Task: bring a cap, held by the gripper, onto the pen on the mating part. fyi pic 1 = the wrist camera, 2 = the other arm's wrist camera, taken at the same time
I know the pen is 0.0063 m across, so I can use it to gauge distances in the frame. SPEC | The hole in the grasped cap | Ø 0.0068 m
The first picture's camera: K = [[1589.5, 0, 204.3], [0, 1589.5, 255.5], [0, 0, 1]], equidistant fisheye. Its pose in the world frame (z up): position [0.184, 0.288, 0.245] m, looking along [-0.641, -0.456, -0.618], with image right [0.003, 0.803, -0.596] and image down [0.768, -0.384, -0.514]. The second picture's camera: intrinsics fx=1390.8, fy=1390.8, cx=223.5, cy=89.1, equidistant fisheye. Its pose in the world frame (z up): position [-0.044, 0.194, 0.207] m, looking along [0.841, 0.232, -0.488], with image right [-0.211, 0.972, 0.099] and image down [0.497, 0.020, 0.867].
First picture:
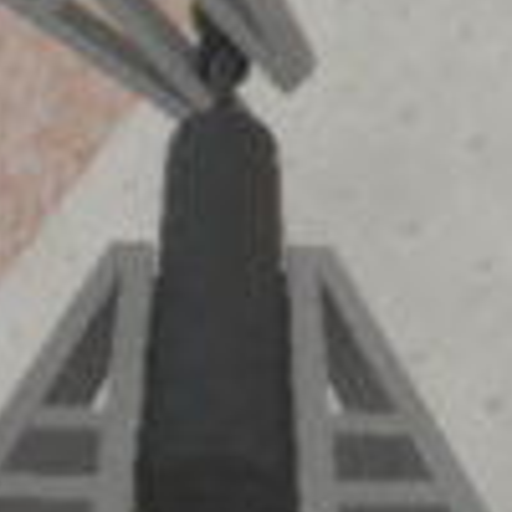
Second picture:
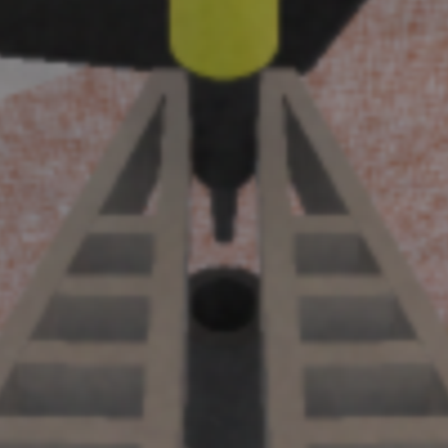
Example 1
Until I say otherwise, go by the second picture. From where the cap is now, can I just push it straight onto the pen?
Yes. It's lined up and straight, so push it straight on.
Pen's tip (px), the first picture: (223, 106)
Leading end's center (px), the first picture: (222, 156)
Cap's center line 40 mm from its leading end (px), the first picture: (217, 417)
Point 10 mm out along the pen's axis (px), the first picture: (222, 152)
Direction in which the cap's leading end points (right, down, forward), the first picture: [0.02, -0.52, 0.86]
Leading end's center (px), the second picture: (223, 305)
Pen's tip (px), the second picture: (223, 236)
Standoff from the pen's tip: 11 mm
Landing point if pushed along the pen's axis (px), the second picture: (223, 236)
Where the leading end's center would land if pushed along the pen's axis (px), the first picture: (223, 106)
